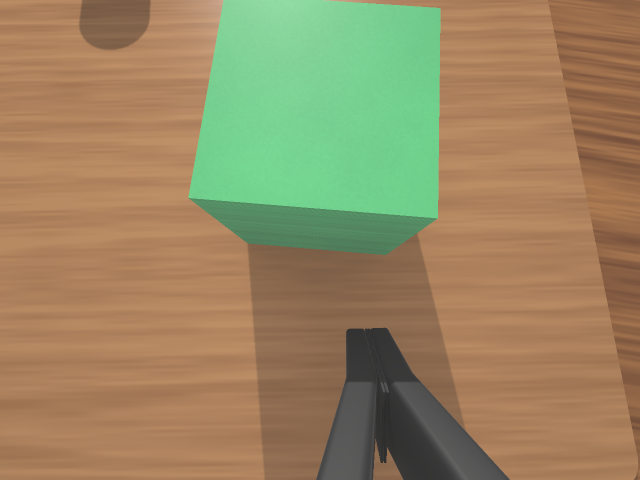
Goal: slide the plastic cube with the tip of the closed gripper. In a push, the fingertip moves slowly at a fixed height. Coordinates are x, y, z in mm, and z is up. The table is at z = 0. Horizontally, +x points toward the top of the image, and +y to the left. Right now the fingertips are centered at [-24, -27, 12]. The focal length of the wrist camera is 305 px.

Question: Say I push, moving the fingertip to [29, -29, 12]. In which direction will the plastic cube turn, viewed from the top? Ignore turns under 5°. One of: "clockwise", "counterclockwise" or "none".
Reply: counterclockwise

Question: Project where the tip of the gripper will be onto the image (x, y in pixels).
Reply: [367, 211]

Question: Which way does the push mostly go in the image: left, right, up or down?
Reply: up

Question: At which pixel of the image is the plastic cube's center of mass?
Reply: [322, 152]

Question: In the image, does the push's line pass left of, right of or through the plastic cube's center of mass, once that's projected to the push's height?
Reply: Right of it
